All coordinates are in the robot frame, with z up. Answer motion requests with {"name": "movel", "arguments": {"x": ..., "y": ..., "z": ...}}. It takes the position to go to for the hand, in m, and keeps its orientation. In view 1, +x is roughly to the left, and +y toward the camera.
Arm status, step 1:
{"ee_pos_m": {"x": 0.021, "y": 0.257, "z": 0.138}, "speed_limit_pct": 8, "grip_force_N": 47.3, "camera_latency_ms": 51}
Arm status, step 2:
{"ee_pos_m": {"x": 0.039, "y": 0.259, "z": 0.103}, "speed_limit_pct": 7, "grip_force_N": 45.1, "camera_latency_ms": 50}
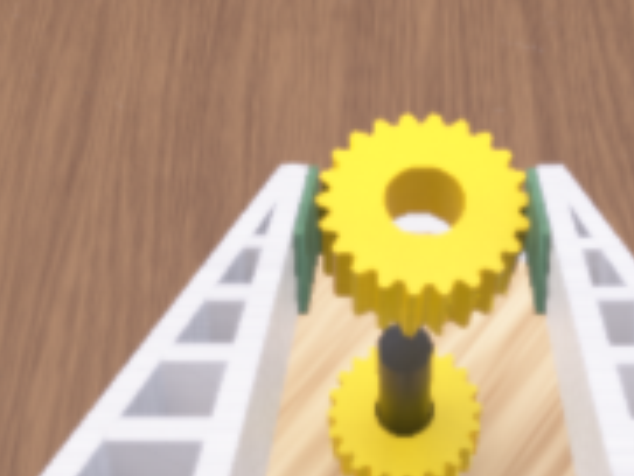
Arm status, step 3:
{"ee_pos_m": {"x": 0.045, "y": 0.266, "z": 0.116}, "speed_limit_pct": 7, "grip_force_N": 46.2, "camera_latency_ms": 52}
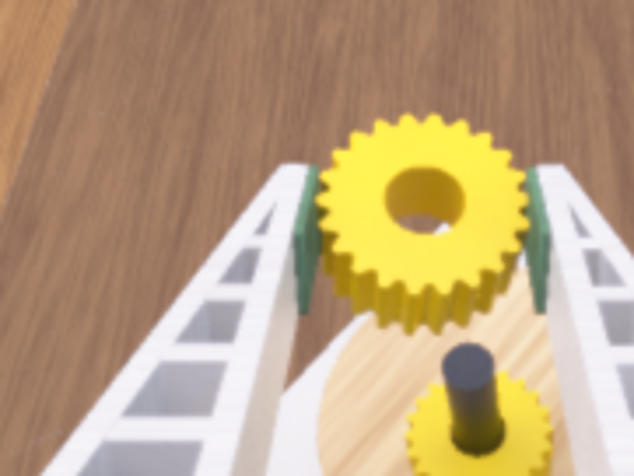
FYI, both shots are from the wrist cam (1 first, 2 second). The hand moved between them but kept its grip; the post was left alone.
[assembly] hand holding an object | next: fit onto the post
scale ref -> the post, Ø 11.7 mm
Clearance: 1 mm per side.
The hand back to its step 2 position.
{"name": "movel", "arguments": {"x": 0.039, "y": 0.259, "z": 0.103}}
